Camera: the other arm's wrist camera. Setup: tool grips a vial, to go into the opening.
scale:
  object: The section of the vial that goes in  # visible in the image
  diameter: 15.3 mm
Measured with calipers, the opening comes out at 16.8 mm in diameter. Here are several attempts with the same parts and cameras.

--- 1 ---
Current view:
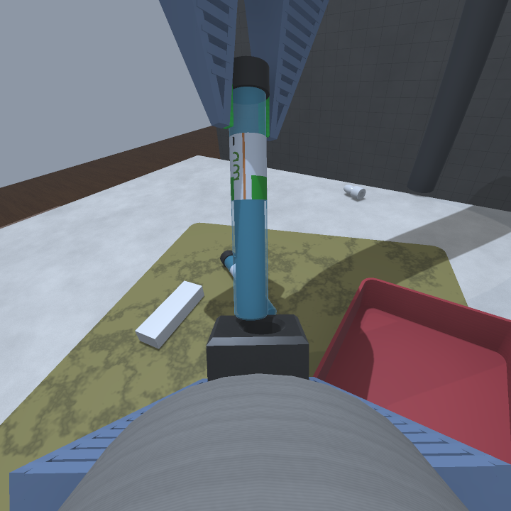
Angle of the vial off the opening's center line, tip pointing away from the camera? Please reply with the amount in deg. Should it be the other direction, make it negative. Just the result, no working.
0

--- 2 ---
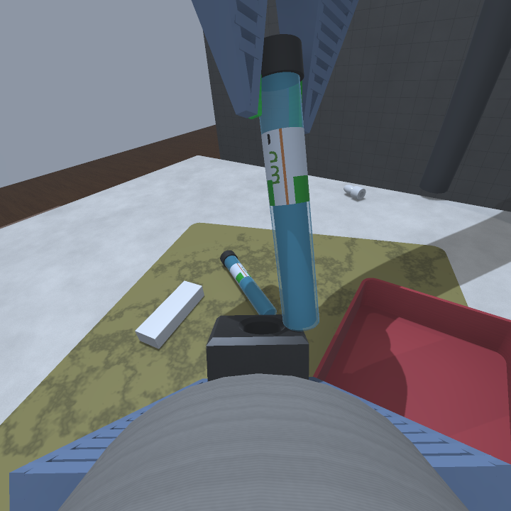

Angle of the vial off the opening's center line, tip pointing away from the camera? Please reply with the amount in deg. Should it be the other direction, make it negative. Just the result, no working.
6

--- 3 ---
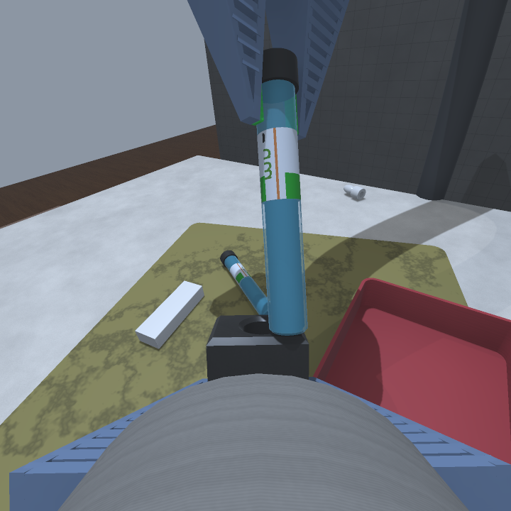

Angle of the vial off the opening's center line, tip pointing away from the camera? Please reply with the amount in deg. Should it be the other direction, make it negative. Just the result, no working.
-5

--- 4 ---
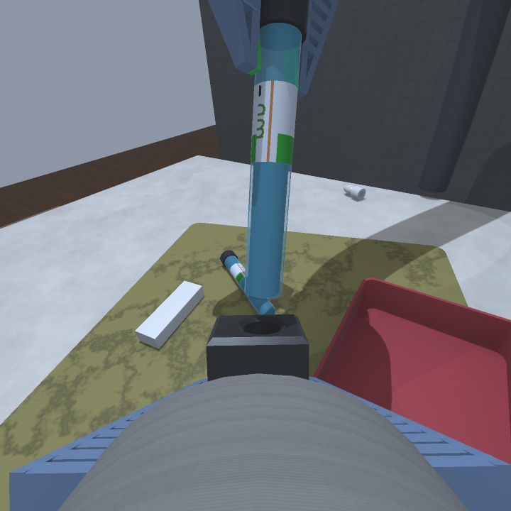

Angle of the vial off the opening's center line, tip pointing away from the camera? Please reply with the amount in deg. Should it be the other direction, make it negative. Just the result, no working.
4

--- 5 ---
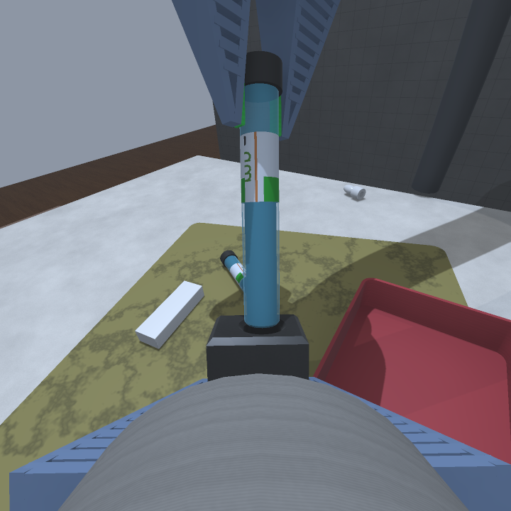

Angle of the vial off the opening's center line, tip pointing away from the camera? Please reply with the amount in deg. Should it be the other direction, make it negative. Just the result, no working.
0

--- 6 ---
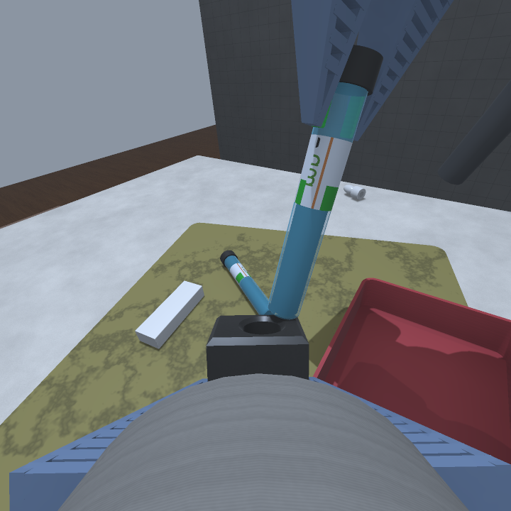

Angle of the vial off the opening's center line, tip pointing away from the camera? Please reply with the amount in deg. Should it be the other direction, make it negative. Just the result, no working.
13

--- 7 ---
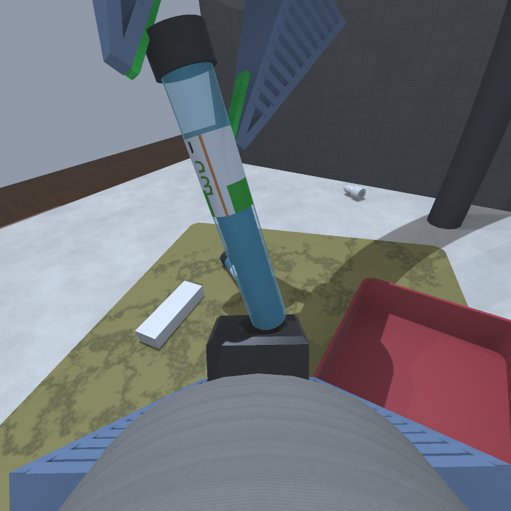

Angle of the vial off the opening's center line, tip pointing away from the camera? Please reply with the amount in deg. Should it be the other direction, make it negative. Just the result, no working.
19

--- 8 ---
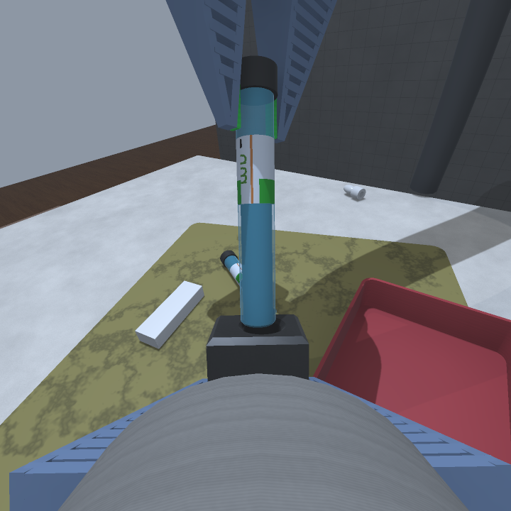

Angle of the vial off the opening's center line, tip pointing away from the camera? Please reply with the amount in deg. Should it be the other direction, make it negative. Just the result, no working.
0
